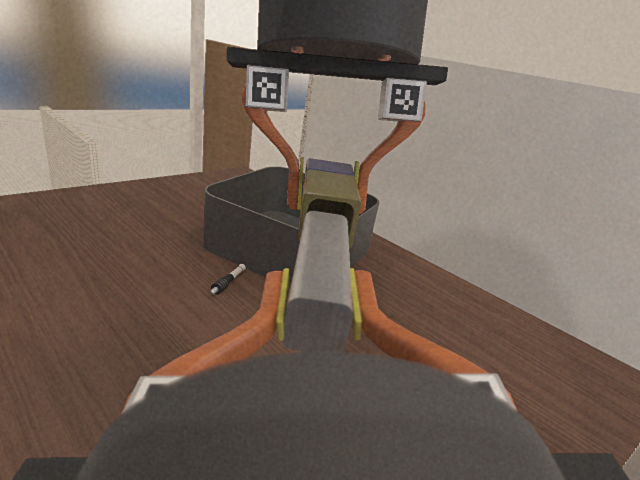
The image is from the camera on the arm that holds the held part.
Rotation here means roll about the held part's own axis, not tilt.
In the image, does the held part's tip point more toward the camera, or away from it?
away
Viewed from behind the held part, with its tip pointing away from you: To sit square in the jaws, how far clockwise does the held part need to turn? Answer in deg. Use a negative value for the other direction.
-8.7
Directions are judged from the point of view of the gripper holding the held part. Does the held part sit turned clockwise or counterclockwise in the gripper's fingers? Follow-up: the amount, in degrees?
8.7° clockwise
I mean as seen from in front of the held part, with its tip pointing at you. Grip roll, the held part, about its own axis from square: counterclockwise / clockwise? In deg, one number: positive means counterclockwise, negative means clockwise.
8.7
